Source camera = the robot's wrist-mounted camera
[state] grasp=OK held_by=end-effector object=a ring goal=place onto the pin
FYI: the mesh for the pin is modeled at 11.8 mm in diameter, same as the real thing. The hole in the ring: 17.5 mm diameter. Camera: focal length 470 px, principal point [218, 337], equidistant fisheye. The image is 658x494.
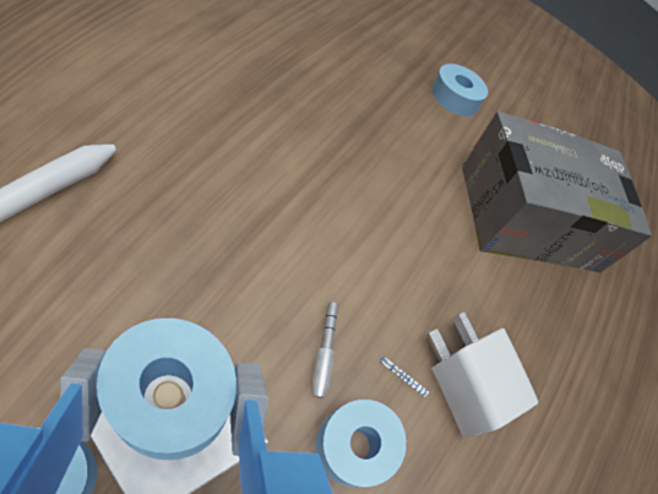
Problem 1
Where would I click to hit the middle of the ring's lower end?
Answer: [168, 398]
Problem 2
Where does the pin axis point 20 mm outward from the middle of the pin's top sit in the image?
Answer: [161, 383]
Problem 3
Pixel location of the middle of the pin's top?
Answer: [168, 395]
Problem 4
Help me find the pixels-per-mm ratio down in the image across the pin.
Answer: 2.7
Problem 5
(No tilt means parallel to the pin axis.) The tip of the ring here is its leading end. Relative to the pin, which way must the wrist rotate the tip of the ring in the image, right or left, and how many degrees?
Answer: Right, 4 degrees
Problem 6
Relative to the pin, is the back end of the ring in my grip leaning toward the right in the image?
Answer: Yes
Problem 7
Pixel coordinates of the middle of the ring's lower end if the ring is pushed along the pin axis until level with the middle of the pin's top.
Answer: [169, 400]
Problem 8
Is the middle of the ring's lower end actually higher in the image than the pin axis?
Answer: No
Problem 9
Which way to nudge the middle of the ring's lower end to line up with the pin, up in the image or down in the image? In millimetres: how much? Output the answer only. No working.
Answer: 1.9 mm up
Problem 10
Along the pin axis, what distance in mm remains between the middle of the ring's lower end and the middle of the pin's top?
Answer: Unclear from nearly end-on: roughly 0 to 5 mm. A side view would help.
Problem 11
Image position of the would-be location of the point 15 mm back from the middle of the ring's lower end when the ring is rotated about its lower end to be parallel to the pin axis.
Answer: [163, 390]
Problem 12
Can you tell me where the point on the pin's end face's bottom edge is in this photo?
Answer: [167, 407]
